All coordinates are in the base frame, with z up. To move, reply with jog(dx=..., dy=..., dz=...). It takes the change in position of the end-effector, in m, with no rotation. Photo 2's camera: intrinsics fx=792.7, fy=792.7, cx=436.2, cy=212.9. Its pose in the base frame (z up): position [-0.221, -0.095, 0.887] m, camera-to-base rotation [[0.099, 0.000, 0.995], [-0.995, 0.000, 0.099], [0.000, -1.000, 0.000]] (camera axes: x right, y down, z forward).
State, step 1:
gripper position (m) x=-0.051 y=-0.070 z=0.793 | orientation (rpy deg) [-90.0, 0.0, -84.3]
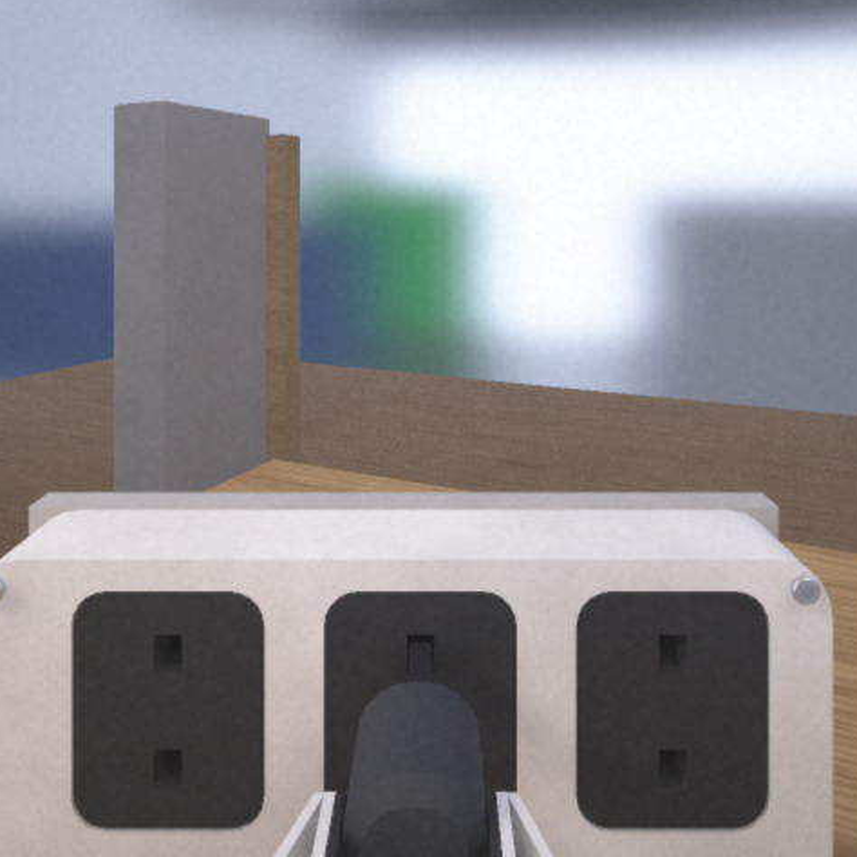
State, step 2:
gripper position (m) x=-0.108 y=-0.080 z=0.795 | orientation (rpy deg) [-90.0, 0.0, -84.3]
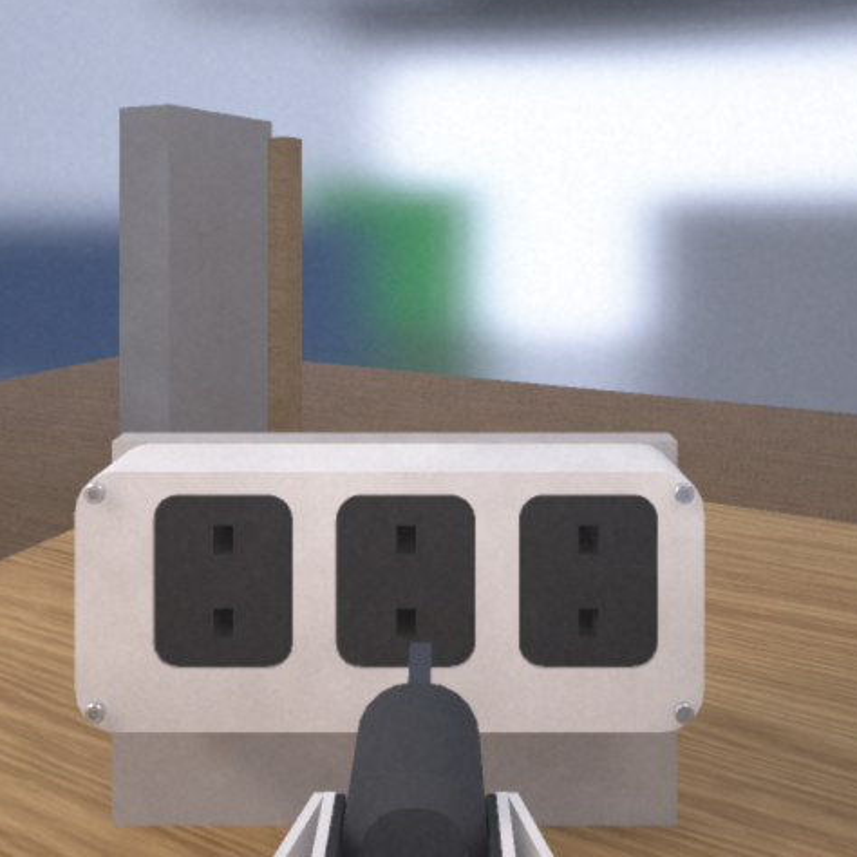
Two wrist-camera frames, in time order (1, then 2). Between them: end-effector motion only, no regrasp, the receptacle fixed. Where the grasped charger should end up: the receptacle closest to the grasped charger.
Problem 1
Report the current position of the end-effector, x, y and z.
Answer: x=-0.108 y=-0.080 z=0.795
